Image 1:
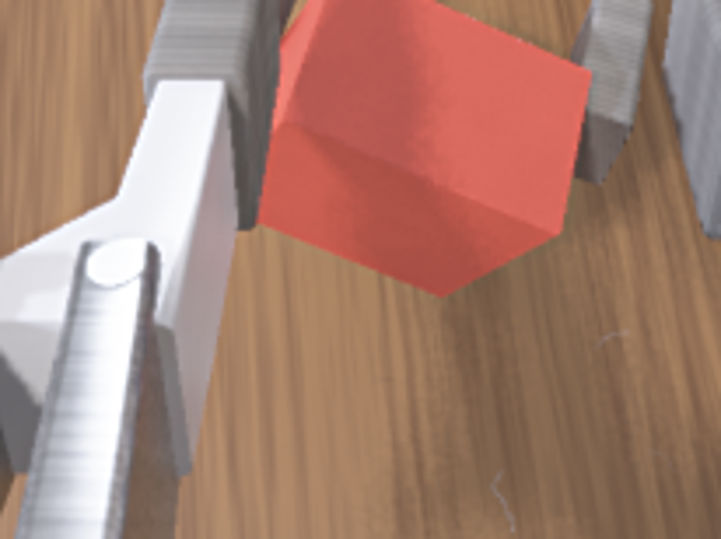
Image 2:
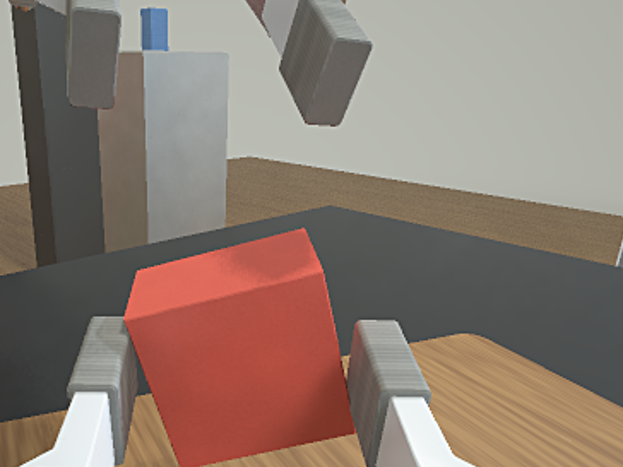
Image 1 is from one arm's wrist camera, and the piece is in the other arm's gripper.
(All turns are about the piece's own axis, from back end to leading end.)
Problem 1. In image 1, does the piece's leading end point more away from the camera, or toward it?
Toward
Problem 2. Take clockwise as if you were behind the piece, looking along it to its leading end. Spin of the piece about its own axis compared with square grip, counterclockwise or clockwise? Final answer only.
Counterclockwise
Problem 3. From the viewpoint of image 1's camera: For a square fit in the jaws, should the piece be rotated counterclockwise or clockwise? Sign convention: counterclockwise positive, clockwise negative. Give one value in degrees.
16
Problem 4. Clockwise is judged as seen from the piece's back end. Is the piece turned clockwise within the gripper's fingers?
No
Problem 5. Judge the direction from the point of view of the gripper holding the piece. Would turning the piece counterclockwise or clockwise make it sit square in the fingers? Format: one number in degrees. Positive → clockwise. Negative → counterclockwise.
16
